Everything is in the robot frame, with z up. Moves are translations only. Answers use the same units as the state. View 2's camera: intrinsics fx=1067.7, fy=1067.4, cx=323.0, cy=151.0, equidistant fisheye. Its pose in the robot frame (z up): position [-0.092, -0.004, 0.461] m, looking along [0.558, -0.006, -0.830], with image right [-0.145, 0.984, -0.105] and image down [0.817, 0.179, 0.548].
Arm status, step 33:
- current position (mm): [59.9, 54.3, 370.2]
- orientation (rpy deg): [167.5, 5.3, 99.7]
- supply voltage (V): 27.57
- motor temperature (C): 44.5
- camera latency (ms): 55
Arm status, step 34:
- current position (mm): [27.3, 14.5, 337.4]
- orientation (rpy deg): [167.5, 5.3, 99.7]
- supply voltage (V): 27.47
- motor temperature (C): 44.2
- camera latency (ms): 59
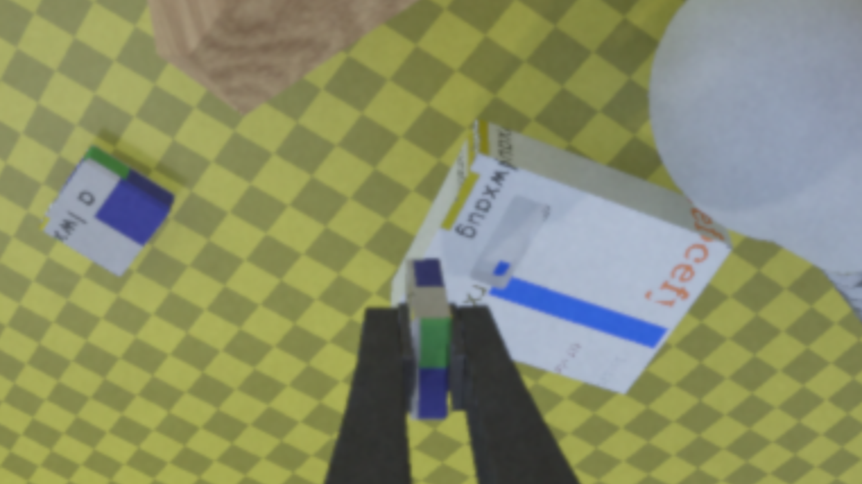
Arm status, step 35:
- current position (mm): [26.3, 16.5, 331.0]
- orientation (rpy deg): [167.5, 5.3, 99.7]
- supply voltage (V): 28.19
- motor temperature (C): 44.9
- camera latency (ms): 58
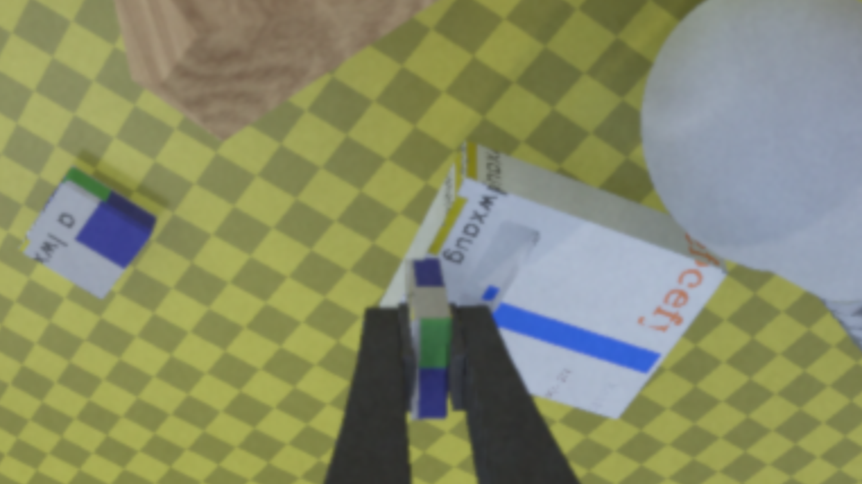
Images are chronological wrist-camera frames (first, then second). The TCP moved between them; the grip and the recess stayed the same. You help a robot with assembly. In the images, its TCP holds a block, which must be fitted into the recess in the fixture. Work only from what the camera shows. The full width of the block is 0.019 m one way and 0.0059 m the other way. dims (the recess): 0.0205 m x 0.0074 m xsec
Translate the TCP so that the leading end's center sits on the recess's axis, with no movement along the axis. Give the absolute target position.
[18.2, 28.2, 331.0]

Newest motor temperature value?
44.9 C
